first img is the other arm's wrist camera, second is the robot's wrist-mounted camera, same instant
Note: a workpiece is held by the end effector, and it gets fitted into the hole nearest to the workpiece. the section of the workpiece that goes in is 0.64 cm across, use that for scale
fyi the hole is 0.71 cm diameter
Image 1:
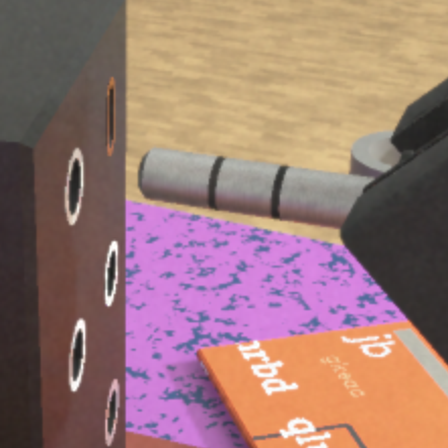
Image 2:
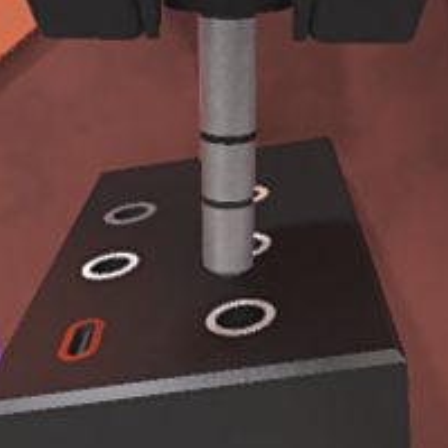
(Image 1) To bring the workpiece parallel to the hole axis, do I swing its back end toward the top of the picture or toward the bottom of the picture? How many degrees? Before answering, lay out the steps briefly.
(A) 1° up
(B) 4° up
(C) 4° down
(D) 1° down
Leading end at (143, 172)
20 mm back along its center line: (307, 196)
If it were straight, that would be at (312, 185)
The difference has a component of 11.7 px toward the bottom of the picture
At about 8.65 px/mm, that's 11.7 / 8.65 = 1.4 mm
Its back end leans asin(1.4 / 20) = 4° that way, so its leading end points toward the top of the picture
=> B
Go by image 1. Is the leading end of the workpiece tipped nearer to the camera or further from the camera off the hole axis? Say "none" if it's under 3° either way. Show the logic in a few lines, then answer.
If it were straight, the workpiece would be seen about 81° from end-on
It's seen about 72° from end-on
Its back end leans 81 - 72 = 9° nearer to the camera, so its leading end points further from the camera
=> Further
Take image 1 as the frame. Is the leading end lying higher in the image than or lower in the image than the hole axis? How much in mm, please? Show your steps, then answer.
Leading end at (143, 172), hole at (74, 186)
Gap along the axis ≈ 8.6 mm
Pushed straight in, it lands at (74, 167)
Its miss has a component of 19.7 px toward the top of the picture
Scale that way ≈ 8.21 px/mm
Offset = 19.7 / 8.21 = 2.4 mm
=> Higher, 2.4 mm
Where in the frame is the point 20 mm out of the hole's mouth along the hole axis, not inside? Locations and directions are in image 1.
(238, 199)
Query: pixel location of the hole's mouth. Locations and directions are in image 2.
(240, 316)
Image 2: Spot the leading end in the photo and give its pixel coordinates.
(228, 268)
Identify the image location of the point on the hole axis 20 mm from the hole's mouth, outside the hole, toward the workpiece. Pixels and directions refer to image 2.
(213, 174)
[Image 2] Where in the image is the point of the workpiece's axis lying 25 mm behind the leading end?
(227, 57)
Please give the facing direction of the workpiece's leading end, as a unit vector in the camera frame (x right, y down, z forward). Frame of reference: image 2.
[-0.01, 0.83, 0.56]
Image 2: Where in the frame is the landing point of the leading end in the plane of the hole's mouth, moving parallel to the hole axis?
(239, 326)
